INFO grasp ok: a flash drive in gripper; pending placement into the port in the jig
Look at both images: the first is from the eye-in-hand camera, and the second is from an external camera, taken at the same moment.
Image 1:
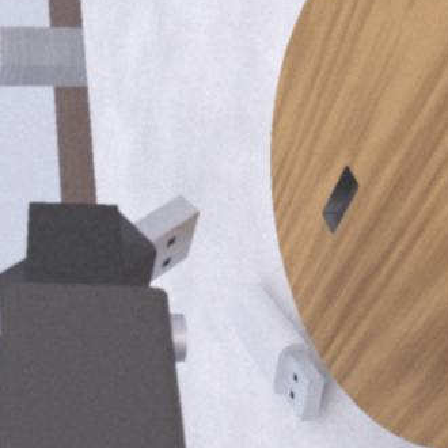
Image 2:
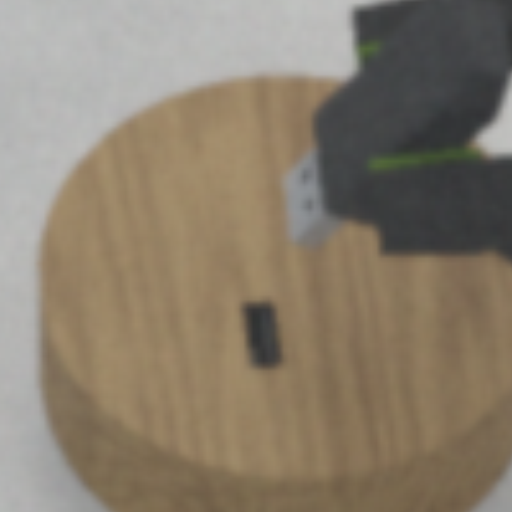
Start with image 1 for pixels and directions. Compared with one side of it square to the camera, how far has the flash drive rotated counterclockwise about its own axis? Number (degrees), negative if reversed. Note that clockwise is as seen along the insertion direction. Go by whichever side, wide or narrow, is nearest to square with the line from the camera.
25
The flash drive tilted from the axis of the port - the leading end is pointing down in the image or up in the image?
Up
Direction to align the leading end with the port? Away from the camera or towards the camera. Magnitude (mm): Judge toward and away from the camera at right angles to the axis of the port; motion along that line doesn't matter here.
Away, 3.0 mm
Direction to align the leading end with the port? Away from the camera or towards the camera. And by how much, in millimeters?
Away, 3.0 mm
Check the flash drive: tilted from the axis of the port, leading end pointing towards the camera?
No
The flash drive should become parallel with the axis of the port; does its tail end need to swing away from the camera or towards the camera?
Away
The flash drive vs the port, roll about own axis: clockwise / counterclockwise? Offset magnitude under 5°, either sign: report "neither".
neither
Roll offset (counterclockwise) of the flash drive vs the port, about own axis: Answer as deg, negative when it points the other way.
-1
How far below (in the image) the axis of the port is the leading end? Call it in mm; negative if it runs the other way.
3.6
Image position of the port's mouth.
(339, 200)
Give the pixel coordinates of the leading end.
(184, 226)
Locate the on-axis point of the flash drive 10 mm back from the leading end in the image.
(138, 255)
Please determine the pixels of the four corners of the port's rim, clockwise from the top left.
(346, 163), (359, 185), (332, 235), (321, 213)
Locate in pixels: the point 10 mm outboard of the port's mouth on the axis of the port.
(285, 201)
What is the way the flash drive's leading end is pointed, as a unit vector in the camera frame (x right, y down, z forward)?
[0.79, -0.39, 0.48]
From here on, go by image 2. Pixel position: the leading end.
(299, 213)
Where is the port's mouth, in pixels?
(262, 334)
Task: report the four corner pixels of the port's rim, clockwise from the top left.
(240, 302), (274, 299), (284, 366), (249, 369)
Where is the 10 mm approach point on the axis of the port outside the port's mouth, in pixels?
(264, 294)
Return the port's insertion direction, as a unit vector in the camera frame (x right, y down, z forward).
[0.00, 0.65, 0.76]
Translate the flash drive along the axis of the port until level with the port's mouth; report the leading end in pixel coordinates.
(292, 332)
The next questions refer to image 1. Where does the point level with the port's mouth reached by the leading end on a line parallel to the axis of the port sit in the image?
(350, 221)
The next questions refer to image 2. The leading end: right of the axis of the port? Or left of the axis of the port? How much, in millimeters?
Right, 4.6 mm
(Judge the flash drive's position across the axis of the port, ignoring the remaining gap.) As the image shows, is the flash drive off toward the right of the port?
Yes
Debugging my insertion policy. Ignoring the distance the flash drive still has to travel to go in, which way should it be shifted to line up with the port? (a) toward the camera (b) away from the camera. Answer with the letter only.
a
